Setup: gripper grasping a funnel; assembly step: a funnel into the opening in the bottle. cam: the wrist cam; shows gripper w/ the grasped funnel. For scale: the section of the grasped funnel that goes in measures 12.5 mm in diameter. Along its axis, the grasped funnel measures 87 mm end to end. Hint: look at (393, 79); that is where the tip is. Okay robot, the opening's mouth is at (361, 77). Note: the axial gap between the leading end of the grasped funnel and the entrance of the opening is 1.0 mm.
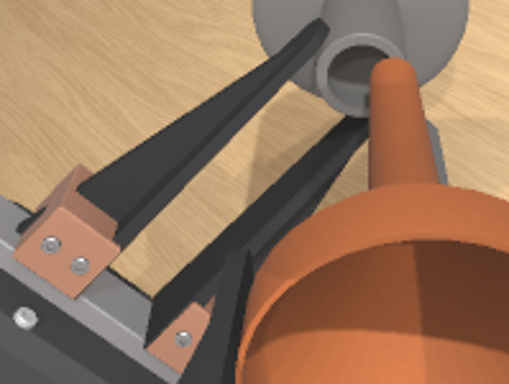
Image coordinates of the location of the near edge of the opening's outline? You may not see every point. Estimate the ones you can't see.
(359, 44)
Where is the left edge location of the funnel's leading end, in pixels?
(370, 80)
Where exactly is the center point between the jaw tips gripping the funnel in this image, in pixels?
(413, 269)
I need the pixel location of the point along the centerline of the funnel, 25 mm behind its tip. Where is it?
(398, 136)
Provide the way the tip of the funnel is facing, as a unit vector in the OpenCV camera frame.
[-0.01, -0.44, 0.90]
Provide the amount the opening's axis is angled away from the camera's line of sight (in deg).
25
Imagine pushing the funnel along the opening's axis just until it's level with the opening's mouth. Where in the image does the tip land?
(393, 77)
